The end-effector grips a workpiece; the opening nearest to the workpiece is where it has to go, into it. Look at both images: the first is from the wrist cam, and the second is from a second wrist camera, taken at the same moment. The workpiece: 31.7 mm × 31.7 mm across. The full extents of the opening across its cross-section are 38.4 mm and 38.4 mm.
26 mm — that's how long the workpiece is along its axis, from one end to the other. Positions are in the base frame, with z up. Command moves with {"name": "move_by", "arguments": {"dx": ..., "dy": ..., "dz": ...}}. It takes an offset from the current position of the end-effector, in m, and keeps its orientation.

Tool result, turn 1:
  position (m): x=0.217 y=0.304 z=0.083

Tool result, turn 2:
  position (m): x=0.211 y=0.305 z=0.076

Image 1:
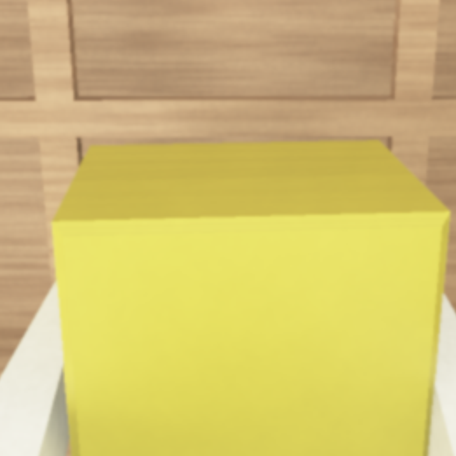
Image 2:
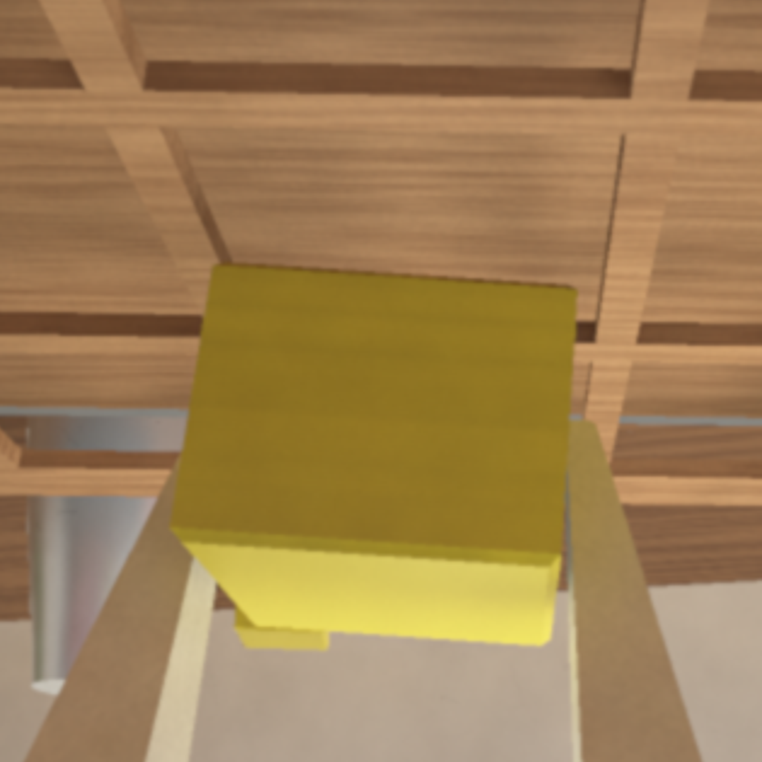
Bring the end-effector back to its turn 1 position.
{"name": "move_by", "arguments": {"dx": 0.006, "dy": -0.001, "dz": 0.007}}
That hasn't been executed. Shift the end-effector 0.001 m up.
{"name": "move_by", "arguments": {"dx": 0.000, "dy": 0.000, "dz": 0.001}}
